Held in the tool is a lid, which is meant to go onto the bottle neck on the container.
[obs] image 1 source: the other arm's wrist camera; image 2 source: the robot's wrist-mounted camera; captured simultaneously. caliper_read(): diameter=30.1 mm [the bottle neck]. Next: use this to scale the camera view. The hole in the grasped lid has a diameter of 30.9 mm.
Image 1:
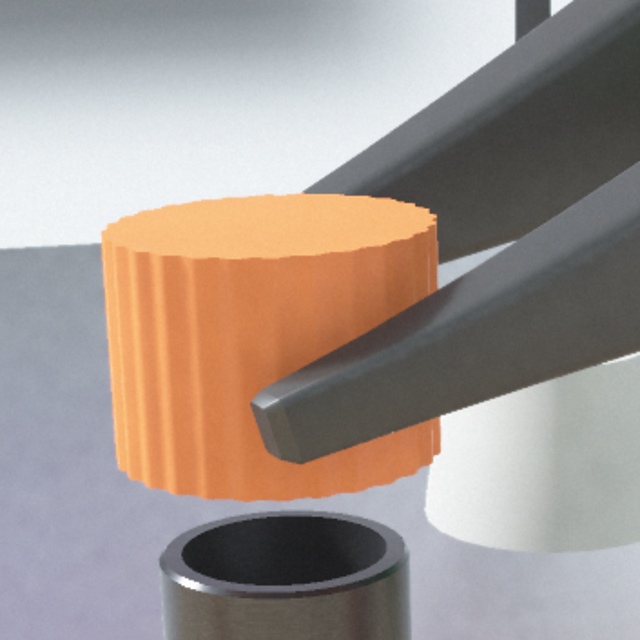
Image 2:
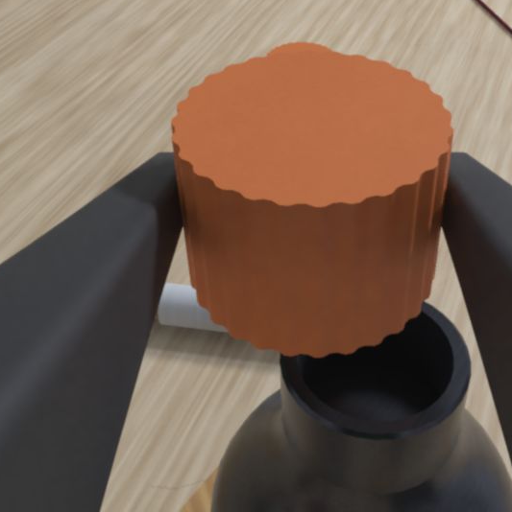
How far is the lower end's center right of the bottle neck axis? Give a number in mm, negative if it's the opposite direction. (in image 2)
-10

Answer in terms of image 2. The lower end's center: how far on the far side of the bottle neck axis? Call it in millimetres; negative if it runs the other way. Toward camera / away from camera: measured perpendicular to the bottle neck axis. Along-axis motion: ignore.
4

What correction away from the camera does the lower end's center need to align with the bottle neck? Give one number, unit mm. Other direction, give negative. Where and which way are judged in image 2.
-4

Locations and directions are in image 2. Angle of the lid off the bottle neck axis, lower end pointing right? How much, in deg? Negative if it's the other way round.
0.1
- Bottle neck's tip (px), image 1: (284, 549)
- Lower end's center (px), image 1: (279, 449)
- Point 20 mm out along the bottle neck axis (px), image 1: (277, 387)
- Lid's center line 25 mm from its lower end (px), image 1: (269, 230)
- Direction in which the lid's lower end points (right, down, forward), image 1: [0.04, 0.95, 0.30]
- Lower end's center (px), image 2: (312, 261)
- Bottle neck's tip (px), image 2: (375, 353)
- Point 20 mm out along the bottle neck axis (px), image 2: (382, 261)
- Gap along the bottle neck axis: 16 mm
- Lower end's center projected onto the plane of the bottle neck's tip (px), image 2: (312, 331)
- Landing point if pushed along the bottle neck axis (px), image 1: (284, 581)

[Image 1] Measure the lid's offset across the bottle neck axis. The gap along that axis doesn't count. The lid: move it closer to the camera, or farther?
Farther

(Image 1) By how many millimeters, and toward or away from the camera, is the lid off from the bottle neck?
11 mm toward the camera.

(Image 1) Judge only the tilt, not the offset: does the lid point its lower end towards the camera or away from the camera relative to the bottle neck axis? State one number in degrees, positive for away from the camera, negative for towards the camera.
0.2
